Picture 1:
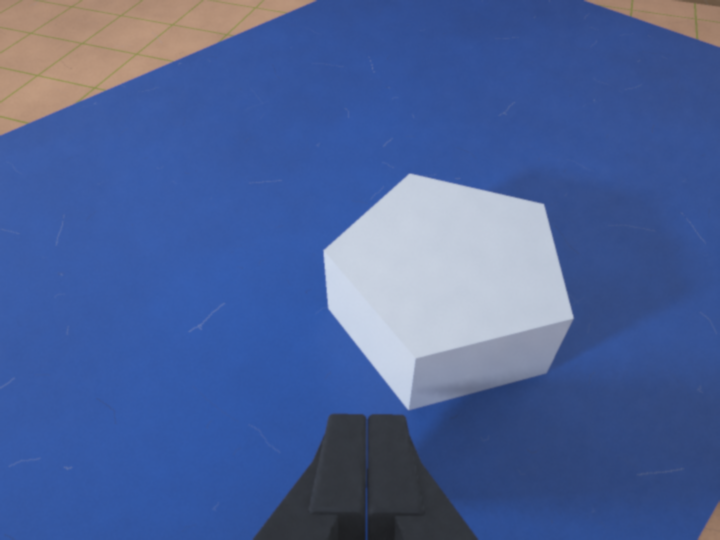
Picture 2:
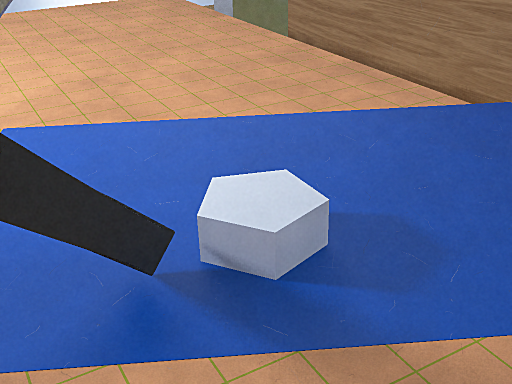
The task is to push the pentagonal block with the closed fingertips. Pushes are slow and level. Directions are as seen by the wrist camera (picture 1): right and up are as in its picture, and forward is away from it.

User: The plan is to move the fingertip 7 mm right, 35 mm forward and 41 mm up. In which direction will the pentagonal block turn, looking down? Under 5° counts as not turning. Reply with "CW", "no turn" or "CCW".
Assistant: CW

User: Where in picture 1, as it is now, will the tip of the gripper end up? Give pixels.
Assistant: [387, 286]

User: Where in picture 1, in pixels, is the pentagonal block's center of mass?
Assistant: [446, 284]

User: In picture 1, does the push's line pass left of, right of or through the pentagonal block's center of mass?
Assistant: Left of it

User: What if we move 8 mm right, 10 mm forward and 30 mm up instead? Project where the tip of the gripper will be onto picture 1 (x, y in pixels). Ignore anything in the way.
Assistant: [399, 332]
